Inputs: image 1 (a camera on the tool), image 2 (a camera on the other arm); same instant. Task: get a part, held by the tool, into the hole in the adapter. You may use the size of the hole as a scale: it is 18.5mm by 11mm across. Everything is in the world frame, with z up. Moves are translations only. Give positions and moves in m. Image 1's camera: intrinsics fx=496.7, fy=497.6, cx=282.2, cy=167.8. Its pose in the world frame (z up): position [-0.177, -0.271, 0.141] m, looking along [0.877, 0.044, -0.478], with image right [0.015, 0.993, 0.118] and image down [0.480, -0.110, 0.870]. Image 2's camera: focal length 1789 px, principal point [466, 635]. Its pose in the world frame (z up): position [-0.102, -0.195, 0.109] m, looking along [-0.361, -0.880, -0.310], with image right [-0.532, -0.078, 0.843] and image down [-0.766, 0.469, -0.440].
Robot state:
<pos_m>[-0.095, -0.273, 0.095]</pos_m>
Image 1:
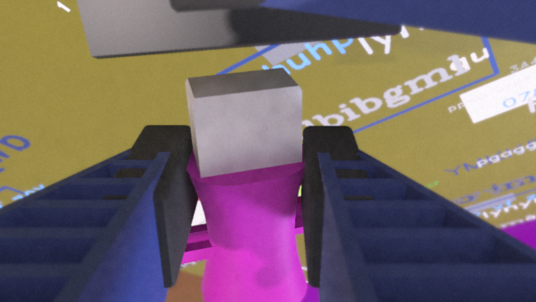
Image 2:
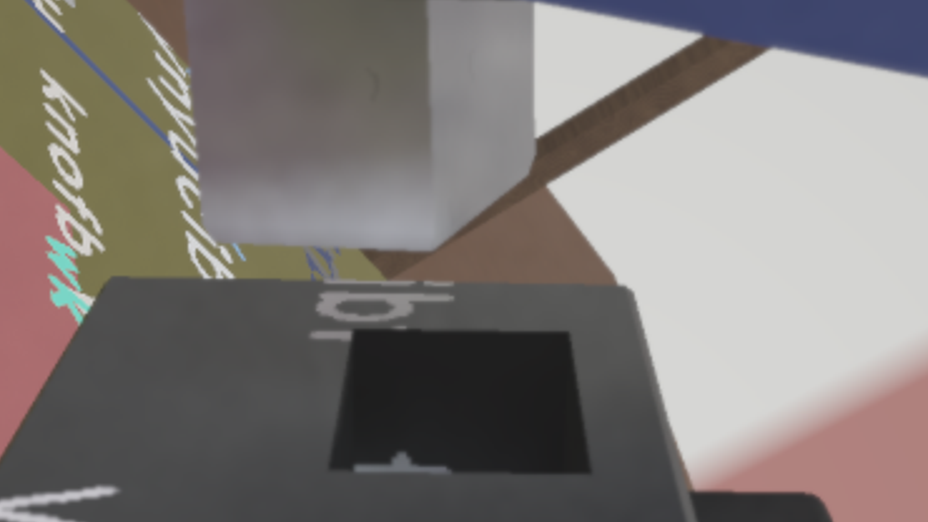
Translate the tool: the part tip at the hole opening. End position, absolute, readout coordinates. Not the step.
[-0.104, -0.273, 0.093]
